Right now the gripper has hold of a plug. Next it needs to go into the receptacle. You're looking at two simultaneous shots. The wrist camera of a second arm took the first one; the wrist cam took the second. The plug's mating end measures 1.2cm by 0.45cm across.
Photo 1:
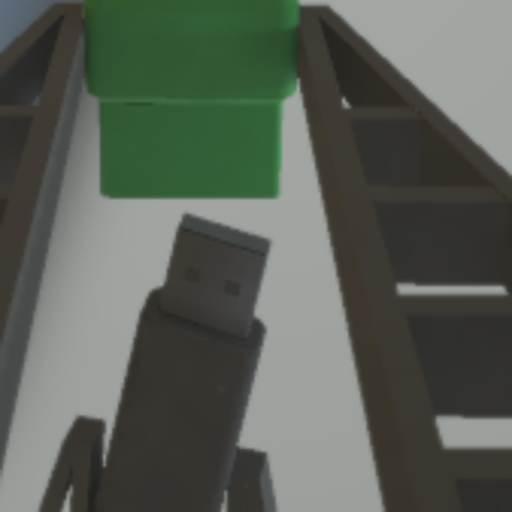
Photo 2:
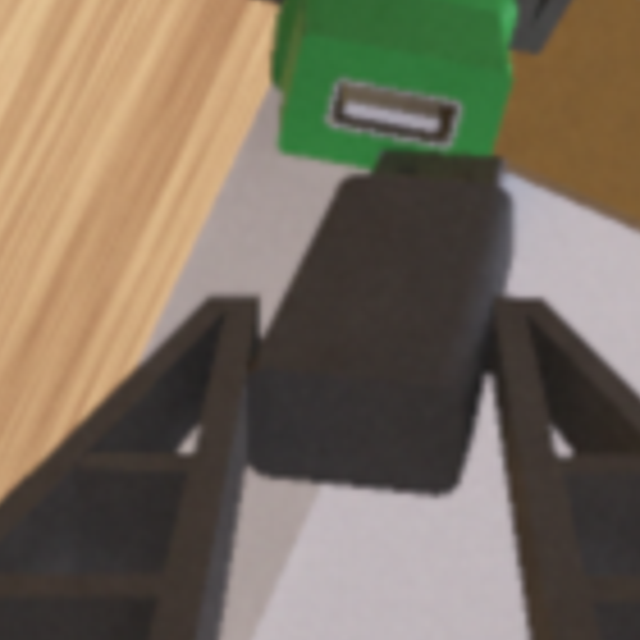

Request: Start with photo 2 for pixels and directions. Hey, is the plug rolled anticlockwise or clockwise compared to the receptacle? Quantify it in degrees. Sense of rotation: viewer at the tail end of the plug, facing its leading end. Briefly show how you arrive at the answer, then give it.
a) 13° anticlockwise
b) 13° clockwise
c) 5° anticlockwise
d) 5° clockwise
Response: Across its leading end, its midline runs from (381, 167) to (504, 178)
Matched to the receptacle, that would run from (382, 155) to (502, 190)
So it's rolled about 13° anticlockwise
Answer: a
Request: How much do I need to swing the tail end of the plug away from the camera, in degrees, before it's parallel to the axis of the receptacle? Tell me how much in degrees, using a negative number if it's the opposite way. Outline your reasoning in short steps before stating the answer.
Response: Leading end at (442, 172)
30 mm back along its center line: (393, 312)
If it were straight, that would be at (458, 377)
The difference has a component of 60.0 px nearer to the camera
At about 9.97 px/mm, that's 60.0 / 9.97 = 6.0 mm
Its tail end leans asin(6.0 / 30) = 12° that way, so its leading end points further from the camera
Answer: 12
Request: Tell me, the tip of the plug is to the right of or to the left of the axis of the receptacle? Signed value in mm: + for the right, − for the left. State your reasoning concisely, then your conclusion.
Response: Leading end at (442, 172), receptacle at (394, 113)
Gap along the axis ≈ 9.9 mm
Pushed straight in, it lands at (438, 119)
Its miss has a component of 43.6 px to the right
Scale that way ≈ 9.83 px/mm
Offset = 43.6 / 9.83 = 4.4 mm
Answer: 4.4
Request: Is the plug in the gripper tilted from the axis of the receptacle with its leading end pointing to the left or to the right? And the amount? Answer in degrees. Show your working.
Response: Leading end at (442, 172)
30 mm back along its center line: (393, 312)
If it were straight, that would be at (458, 377)
The difference has a component of 60.9 px to the left
At about 12.38 px/mm, that's 60.9 / 12.38 = 4.9 mm
Its tail end leans asin(4.9 / 30) = 9° that way, so its leading end points to the right
Answer: 9° right
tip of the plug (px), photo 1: (225, 232)
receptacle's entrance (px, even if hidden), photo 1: (190, 163)
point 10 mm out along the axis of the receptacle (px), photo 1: (190, 231)
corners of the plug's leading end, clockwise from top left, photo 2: (381, 146), (505, 156), (503, 199), (380, 189)
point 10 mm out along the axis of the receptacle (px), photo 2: (396, 167)
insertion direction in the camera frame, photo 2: [0.00, -0.42, 0.91]
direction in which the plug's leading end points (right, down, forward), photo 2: [0.17, -0.23, 0.96]
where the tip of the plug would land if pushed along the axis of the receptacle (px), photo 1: (226, 165)
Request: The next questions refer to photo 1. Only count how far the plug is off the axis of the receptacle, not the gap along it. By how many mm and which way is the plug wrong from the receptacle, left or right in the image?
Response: 4.5 mm right
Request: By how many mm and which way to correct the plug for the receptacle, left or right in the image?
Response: 4.5 mm left
